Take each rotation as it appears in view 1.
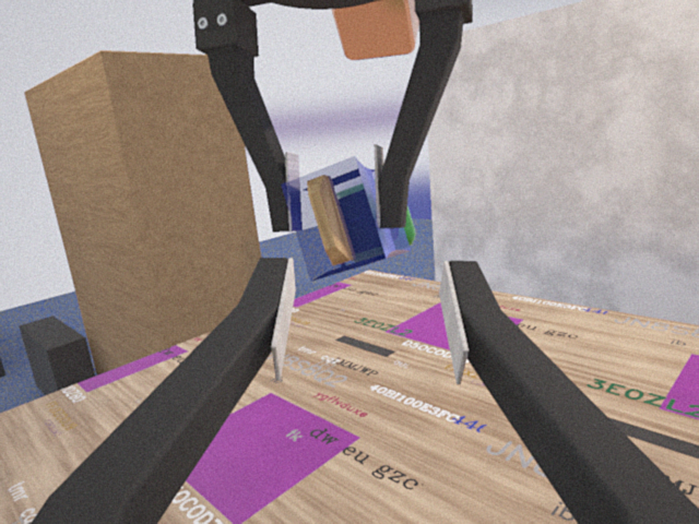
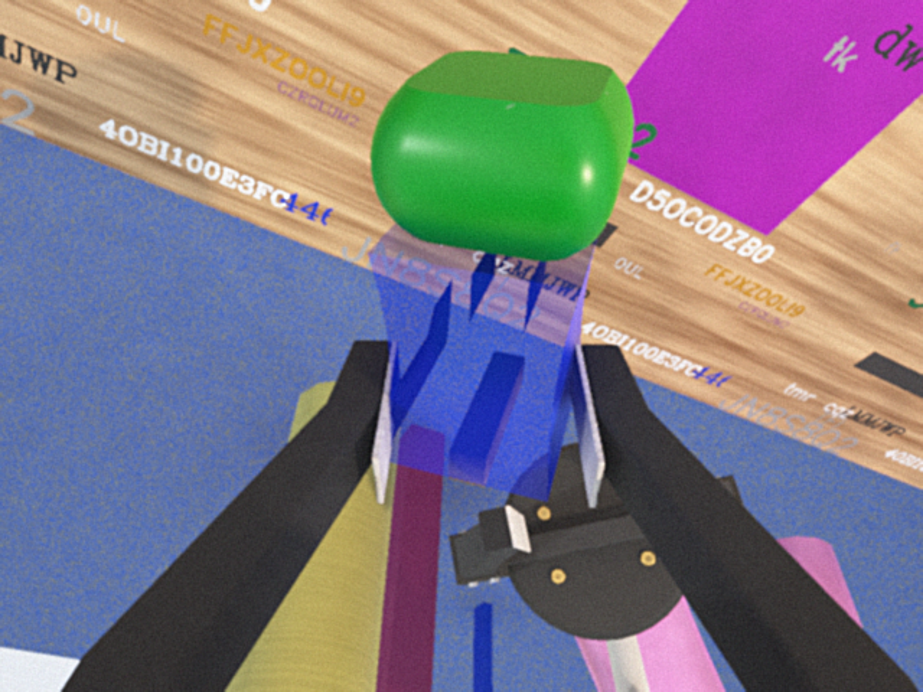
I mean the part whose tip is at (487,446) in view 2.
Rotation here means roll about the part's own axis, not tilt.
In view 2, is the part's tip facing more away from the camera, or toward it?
Away

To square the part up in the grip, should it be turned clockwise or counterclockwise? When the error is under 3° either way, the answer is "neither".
Clockwise

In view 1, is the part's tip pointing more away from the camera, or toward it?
Toward
